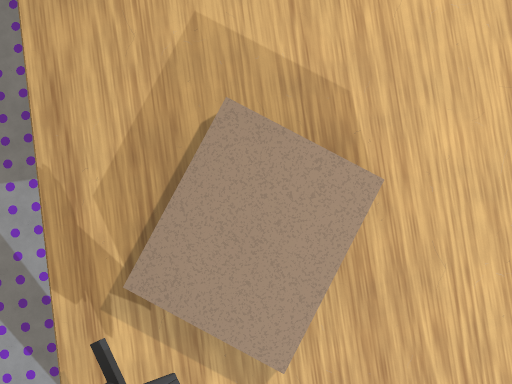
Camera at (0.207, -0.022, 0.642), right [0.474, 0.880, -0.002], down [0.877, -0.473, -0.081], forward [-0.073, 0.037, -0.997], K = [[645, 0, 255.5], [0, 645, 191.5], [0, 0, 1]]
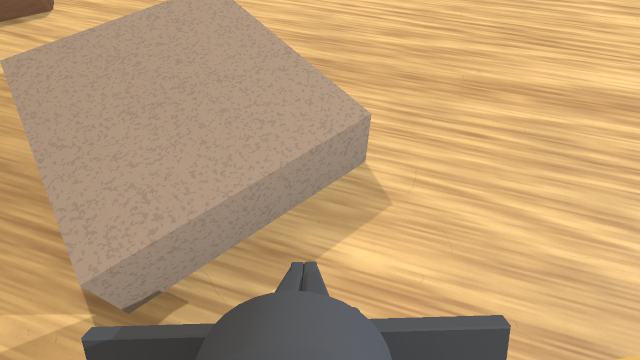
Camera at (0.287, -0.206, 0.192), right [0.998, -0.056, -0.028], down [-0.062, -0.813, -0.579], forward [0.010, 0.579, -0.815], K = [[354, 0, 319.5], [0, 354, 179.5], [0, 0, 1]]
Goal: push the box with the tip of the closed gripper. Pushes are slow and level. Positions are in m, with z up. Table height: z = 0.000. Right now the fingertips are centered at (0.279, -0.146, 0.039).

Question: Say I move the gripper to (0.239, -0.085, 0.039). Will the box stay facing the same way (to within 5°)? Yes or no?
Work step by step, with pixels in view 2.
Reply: The push goes from (304, 270) to (228, 167).
In view 2, it goes mostly up.
The center of mass is at (181, 110). Projected to the push's height, it's at (172, 92).
The push's line passes through the center of mass.
Pushing up, through the center of mass, slides it with almost no turn.
Answer: Yes

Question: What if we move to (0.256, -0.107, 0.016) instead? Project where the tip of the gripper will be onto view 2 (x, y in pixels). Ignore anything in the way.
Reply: (264, 220)

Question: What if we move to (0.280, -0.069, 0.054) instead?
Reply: (300, 123)

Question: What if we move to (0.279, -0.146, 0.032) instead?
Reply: (305, 275)

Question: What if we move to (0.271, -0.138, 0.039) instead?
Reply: (286, 253)
